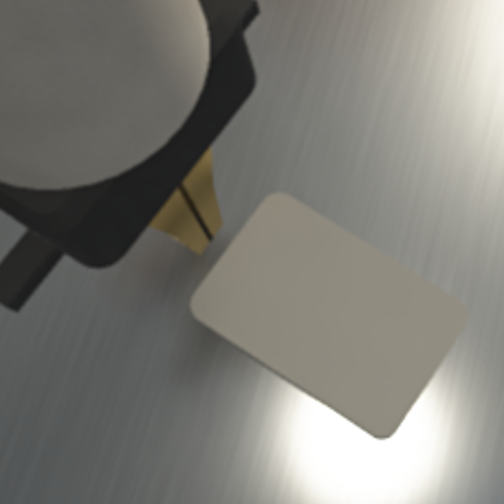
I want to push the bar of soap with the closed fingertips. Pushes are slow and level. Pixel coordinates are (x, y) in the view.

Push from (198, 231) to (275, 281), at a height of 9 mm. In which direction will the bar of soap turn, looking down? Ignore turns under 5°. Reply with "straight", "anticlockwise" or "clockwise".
straight
